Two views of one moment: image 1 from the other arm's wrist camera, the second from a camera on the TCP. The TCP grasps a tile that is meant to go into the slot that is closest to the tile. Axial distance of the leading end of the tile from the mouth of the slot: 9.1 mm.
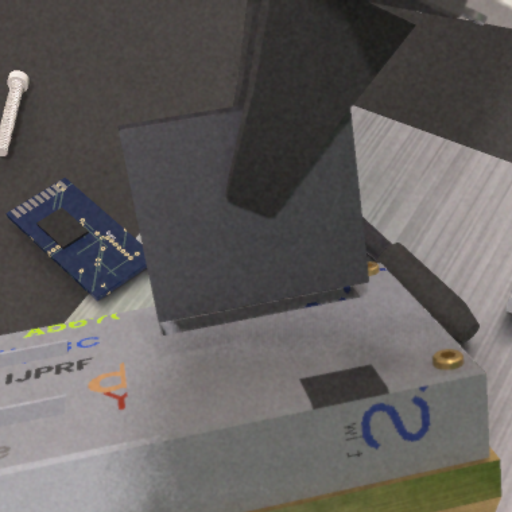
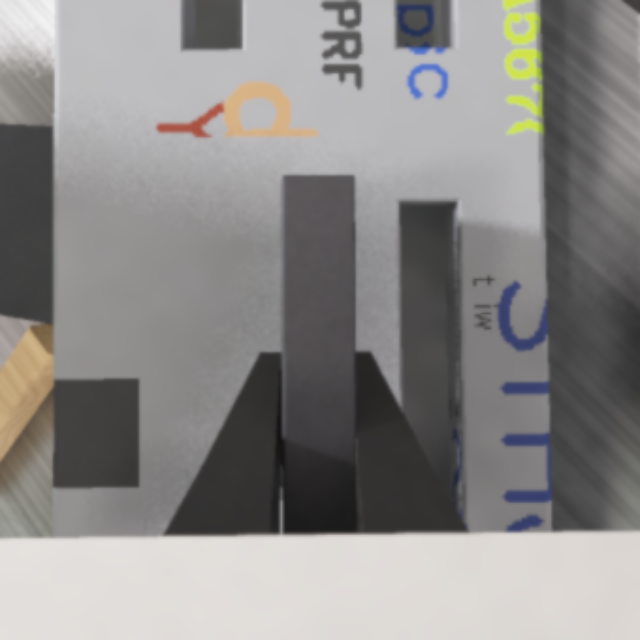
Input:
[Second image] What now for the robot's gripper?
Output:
Move the tile 16.9 mm right and 1.0 mm down in the image. Then guide it straight in.
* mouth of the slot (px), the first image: [260, 309]
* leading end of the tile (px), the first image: [263, 297]
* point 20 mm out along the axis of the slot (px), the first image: [248, 225]
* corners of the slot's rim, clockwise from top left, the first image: [160, 322], [352, 285], [361, 296], [162, 335]
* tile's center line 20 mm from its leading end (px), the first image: [248, 204]
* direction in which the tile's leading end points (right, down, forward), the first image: [0.13, 0.90, 0.41]
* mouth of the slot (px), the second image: [431, 369]
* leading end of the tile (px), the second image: [307, 370]
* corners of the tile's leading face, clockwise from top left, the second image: [281, 196], [333, 196], [335, 548], [282, 549]
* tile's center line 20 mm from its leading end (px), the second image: [313, 391]
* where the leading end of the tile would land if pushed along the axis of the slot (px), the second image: [308, 363]
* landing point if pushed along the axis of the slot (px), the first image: [268, 337]
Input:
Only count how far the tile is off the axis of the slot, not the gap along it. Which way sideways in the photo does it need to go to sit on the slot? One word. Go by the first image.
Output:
left
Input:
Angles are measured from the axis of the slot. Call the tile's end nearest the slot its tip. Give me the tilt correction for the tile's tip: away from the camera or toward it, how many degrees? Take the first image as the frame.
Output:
Away from the camera, 2°
